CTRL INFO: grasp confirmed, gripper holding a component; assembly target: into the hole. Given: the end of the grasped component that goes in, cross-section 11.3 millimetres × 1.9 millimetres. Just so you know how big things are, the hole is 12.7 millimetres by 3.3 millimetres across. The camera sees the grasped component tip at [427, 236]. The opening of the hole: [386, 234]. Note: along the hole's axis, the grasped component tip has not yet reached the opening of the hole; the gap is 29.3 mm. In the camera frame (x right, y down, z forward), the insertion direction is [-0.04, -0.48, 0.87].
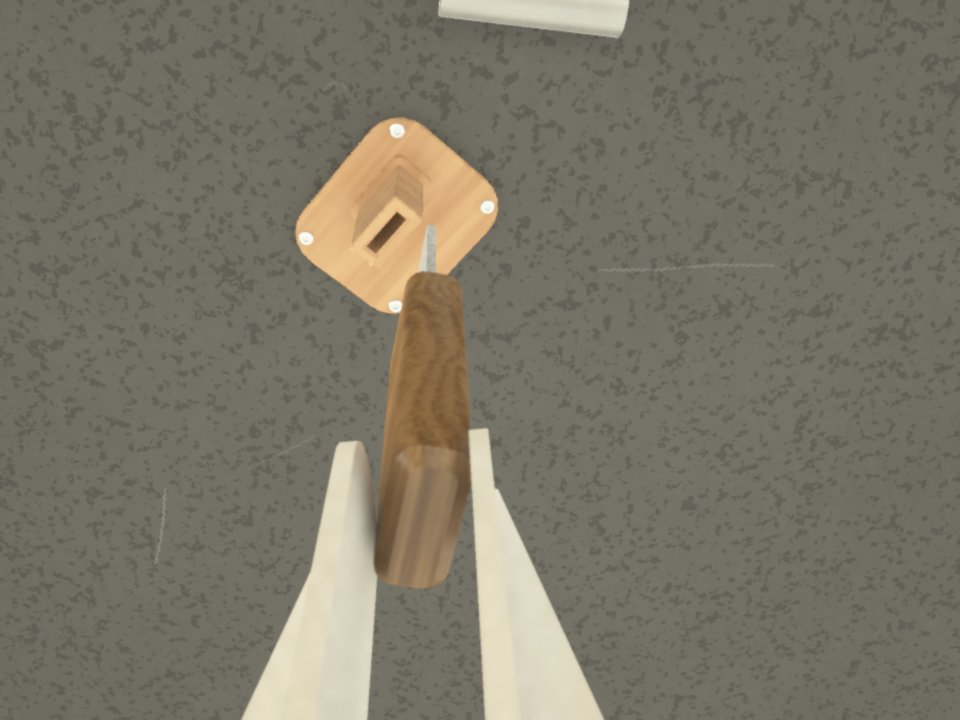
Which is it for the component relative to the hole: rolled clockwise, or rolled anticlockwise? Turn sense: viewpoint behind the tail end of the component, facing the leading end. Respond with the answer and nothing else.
anticlockwise
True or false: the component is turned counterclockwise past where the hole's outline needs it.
True
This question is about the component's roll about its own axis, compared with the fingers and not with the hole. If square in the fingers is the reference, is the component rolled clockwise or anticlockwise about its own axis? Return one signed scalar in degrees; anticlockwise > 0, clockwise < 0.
-17
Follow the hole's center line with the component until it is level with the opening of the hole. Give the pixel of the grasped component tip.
[427, 194]
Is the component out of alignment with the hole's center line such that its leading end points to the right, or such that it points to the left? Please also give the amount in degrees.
0 degrees
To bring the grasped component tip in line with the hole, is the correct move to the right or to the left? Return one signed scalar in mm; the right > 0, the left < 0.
-10
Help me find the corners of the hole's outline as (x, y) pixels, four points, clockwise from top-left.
[396, 212], [406, 220], [375, 255], [365, 247]
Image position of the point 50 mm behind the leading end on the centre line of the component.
[425, 337]
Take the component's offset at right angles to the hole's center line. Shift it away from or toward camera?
Away
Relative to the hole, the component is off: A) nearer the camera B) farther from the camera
A
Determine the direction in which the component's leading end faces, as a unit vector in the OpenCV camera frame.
[-0.04, -0.48, 0.87]
